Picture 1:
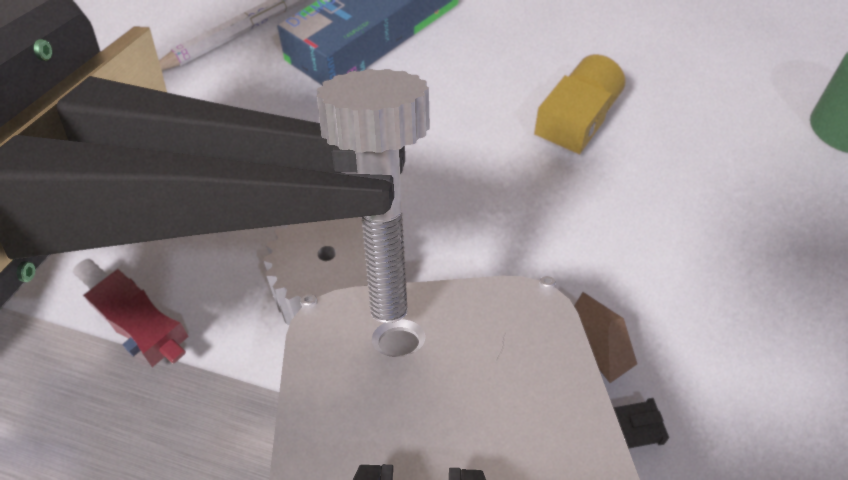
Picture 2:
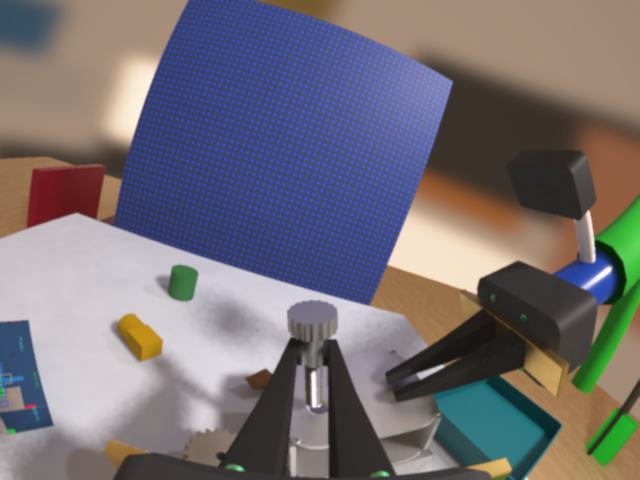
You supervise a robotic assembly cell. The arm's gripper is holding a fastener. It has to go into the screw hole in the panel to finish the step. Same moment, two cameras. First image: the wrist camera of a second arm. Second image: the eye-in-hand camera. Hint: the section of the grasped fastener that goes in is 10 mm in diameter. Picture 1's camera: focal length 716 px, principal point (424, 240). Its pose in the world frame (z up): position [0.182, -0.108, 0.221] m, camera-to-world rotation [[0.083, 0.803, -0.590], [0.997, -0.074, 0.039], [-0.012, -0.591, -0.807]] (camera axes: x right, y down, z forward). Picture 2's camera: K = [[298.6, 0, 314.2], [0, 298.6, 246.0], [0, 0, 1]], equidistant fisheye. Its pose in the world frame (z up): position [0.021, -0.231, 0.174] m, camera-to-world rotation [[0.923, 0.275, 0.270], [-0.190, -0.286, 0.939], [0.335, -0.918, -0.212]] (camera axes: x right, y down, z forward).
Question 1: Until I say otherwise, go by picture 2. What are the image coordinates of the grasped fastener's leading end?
(314, 402)
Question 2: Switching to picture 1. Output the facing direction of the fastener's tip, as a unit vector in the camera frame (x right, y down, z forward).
[0.03, 0.84, 0.55]
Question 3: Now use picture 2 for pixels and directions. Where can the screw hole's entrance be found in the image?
(318, 406)
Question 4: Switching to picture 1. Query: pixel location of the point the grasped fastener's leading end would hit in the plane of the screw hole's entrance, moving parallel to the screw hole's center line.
(390, 329)
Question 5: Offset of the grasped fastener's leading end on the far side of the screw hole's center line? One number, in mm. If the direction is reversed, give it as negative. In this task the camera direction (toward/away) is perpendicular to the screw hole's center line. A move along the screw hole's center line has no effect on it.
+3.2
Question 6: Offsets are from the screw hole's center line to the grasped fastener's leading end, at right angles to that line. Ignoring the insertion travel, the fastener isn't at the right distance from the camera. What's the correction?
Bring it closer to the camera.
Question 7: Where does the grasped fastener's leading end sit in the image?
(389, 311)
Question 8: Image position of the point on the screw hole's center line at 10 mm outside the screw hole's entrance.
(396, 309)
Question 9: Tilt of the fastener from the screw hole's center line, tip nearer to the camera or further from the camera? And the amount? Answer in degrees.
3° nearer
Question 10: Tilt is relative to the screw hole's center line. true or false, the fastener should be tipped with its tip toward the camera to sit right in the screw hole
false
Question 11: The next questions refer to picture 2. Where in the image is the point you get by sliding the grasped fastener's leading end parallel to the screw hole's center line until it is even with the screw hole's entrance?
(313, 409)
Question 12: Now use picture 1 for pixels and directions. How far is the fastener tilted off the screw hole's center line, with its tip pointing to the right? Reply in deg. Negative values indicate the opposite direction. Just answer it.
-1
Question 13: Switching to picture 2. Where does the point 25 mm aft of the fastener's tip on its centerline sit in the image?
(313, 370)
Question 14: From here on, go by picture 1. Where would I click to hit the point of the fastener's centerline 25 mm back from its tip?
(383, 230)
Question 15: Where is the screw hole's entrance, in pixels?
(398, 337)
